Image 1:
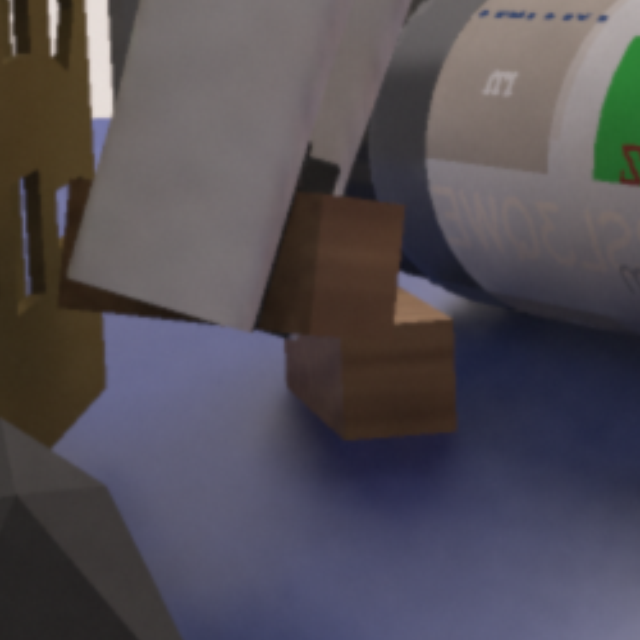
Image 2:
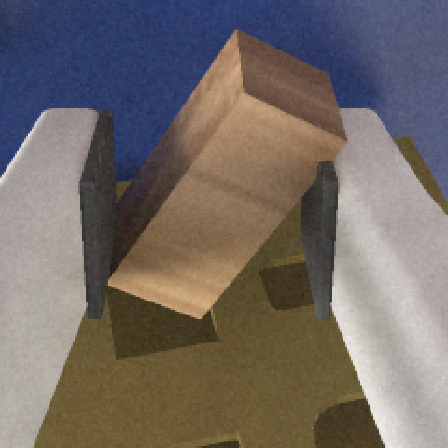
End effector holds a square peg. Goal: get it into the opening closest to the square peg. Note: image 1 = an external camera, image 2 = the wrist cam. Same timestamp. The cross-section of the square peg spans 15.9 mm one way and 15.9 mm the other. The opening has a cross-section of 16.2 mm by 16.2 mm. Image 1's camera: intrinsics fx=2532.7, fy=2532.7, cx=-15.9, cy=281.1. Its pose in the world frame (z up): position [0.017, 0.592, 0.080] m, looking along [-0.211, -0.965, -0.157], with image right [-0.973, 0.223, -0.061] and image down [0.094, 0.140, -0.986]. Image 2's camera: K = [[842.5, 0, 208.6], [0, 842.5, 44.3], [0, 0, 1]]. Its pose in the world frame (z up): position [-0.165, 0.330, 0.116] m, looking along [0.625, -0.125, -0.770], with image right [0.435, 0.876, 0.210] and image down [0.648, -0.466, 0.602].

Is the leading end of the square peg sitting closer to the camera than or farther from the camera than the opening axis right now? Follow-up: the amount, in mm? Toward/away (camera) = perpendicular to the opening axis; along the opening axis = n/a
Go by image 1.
0 mm

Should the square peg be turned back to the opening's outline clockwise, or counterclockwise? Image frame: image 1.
counterclockwise

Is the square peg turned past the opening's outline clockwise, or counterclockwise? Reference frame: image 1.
clockwise

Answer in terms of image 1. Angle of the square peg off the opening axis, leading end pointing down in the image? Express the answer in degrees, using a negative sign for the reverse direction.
-4.7

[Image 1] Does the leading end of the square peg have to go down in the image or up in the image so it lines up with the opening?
up

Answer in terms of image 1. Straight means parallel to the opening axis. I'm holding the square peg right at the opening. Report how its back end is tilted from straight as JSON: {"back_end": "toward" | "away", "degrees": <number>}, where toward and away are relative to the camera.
{"back_end": "toward", "degrees": 30.7}

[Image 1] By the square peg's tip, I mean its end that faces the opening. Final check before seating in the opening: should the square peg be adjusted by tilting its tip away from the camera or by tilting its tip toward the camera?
It should be adjusted by tilting its tip 30.7° toward the camera.
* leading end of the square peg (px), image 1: (106, 247)
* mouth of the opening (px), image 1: (28, 240)
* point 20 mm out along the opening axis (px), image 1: (186, 236)
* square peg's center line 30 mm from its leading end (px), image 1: (298, 264)
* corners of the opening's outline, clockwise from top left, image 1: (10, 184), (38, 168), (46, 293), (18, 316)
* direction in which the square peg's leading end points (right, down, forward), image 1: [-0.71, -0.07, 0.70]
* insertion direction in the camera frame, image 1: [-0.97, 0.02, 0.24]
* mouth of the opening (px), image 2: (159, 305)
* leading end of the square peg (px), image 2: (155, 262)
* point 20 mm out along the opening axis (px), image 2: (155, 224)
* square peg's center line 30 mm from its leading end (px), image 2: (256, 126)
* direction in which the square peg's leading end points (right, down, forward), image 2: [-0.50, 0.75, 0.44]
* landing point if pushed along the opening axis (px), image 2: (157, 300)
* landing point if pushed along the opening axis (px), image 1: (29, 249)
